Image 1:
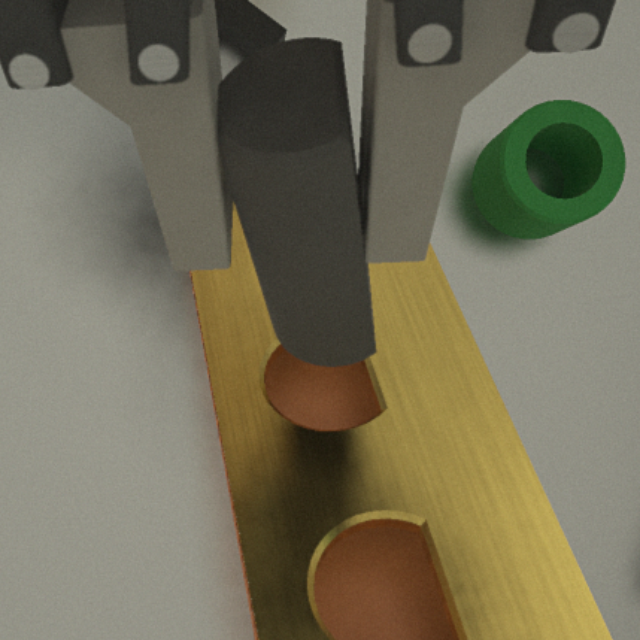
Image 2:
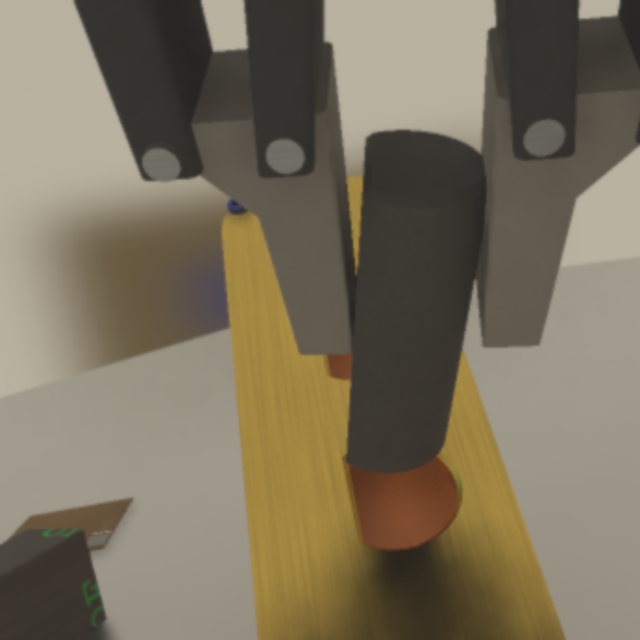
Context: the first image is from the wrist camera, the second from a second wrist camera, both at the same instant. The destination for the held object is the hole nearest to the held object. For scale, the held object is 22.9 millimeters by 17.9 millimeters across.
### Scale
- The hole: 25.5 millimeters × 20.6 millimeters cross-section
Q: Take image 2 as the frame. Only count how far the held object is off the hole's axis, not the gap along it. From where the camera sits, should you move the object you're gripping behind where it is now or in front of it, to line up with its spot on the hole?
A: In front
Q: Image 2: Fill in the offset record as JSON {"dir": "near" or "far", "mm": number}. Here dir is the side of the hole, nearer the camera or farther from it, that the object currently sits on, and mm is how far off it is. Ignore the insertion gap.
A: {"dir": "far", "mm": 0.7}
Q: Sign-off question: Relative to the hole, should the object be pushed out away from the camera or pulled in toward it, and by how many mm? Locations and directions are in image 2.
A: In toward the camera, 0.7 mm
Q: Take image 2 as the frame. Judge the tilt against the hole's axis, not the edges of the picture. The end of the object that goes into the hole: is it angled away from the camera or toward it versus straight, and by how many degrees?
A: Toward the camera, 7.3°
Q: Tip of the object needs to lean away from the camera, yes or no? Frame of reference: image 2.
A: Yes
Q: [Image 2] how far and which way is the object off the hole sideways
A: 1.1 mm left
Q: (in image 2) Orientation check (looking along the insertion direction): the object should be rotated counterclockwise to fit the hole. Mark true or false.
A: True
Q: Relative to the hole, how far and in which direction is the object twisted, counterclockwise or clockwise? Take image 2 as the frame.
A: It's twisted 10.9° clockwise.
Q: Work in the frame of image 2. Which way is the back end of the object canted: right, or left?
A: It's canted right.
